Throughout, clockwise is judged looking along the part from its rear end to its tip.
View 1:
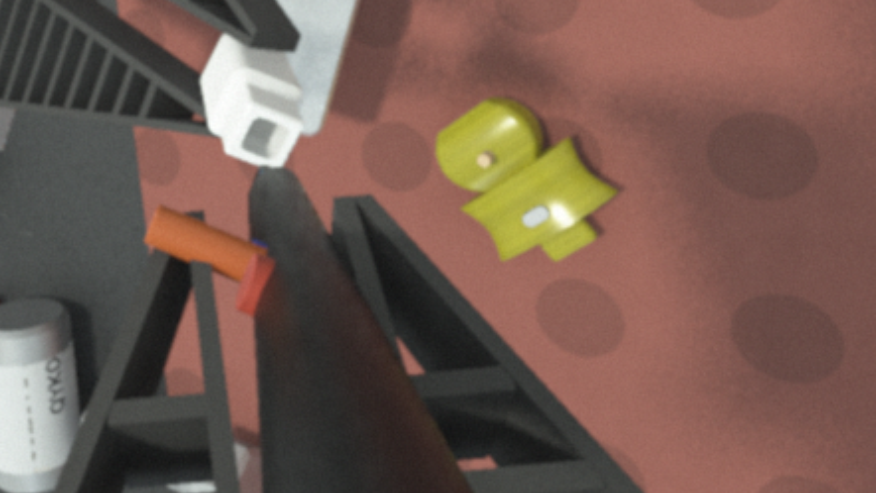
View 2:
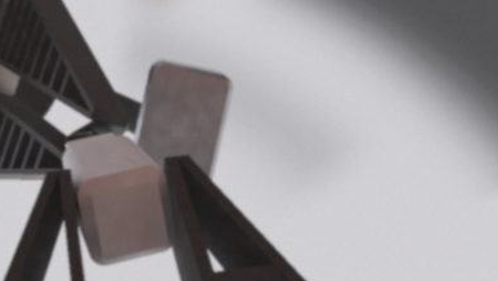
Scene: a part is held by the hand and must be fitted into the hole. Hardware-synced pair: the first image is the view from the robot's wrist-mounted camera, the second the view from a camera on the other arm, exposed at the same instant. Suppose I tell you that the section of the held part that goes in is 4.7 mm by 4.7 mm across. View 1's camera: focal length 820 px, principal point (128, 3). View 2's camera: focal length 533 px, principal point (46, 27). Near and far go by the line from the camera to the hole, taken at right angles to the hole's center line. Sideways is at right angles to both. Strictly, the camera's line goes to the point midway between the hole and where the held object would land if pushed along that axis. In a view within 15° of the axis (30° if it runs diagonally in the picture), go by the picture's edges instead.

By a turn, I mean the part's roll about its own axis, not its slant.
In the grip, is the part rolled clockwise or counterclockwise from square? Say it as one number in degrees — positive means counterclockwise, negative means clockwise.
-28
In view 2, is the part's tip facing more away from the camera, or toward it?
Toward
